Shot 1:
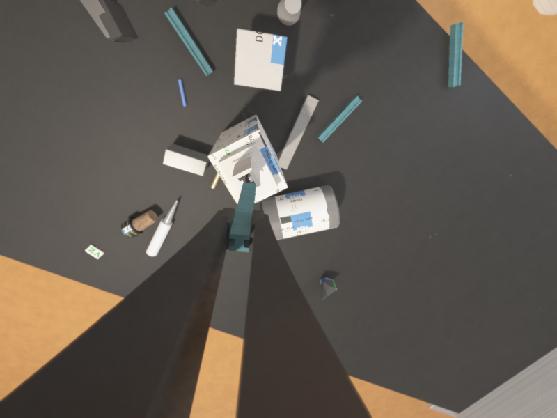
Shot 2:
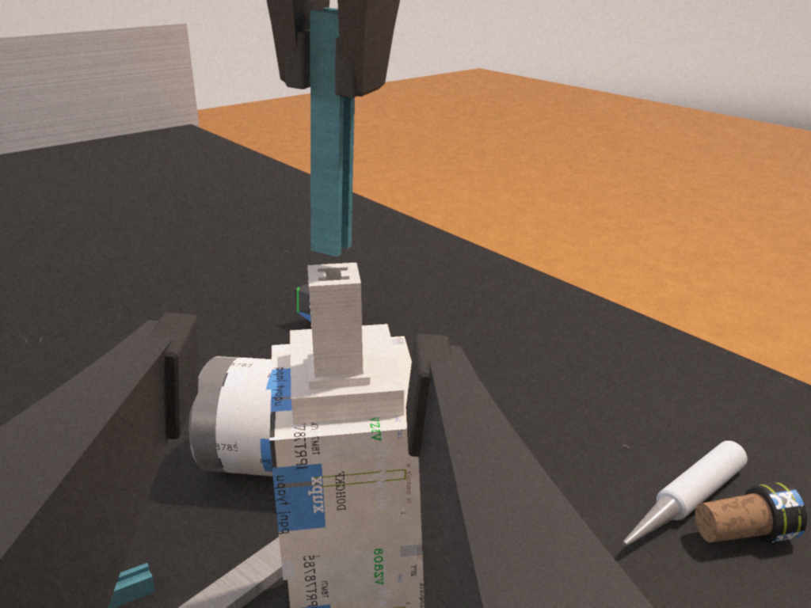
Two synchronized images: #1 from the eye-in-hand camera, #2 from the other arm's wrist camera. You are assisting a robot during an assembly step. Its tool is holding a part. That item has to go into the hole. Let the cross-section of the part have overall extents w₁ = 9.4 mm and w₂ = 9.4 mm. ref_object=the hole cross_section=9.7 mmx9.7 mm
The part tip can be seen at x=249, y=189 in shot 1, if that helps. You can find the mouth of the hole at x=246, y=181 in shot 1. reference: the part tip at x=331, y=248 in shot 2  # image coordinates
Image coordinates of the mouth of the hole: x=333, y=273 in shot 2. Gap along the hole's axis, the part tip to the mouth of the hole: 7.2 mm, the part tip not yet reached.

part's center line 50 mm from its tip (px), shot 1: x=243, y=222
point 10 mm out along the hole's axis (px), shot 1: x=246, y=186
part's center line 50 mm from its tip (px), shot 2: x=333, y=87
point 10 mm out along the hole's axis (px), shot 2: x=332, y=244
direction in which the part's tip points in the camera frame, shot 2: [-0.06, 0.88, 0.48]
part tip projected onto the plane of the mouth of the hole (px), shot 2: x=332, y=269
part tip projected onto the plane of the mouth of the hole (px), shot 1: x=249, y=185
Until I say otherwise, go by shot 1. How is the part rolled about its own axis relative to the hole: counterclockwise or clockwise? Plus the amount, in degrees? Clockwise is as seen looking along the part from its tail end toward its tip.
clockwise, 32 deg
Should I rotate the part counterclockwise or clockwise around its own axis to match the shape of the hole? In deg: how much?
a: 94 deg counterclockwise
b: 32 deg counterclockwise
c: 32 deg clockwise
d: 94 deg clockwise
b
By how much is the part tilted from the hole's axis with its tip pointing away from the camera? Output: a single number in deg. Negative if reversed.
0
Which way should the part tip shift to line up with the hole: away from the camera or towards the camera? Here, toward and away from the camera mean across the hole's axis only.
towards
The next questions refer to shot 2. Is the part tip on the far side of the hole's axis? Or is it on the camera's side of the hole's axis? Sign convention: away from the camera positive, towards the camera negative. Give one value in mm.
3.9
